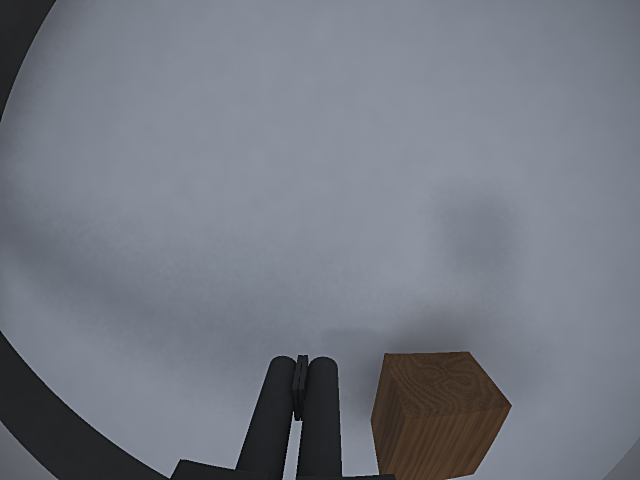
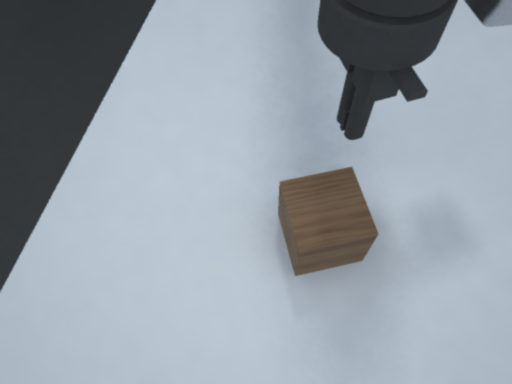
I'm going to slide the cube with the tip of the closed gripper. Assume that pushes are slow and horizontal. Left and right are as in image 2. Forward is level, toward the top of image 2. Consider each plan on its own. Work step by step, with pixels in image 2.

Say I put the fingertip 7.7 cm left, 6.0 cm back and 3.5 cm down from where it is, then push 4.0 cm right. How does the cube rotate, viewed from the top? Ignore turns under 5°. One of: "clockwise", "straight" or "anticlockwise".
Center of mass: [322, 222]
Path: [253, 216] to [303, 216]
Looking along the push, its line passes 1.6 cm left of the center of mass.
Pushing on the left turns it clockwise.
Answer: clockwise

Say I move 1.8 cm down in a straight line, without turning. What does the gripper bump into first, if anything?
Path of the gripper's tip: [349, 126] to [345, 140]
Height above the table: 4.0 cm to 2.2 cm
Nothing is in the way.
Answer: Nothing
